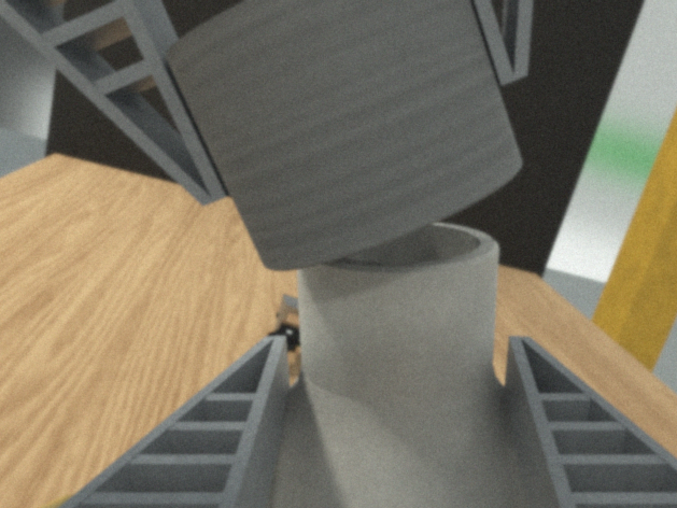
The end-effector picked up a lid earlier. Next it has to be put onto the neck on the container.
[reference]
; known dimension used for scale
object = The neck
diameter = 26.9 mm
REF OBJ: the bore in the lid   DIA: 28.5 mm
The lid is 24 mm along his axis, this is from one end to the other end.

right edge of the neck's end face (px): [493, 240]
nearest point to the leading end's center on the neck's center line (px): [397, 197]
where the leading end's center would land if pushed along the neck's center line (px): [390, 260]
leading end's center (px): [390, 212]
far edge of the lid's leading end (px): [391, 191]
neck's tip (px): [397, 240]

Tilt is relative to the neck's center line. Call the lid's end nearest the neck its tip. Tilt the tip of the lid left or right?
Left

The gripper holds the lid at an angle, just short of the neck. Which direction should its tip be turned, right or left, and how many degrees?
Left, 21 degrees
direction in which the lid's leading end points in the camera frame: [0.36, 0.88, 0.31]
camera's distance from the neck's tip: 9.2 cm

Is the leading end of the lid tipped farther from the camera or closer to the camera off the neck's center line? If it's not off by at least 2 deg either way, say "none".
none
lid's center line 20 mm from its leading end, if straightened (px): [390, 26]

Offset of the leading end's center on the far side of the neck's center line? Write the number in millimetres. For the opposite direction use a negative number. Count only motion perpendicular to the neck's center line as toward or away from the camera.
-10.2

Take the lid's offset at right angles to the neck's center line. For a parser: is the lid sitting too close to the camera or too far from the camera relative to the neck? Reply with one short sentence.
It is too close to the camera.
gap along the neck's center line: 5.8 mm
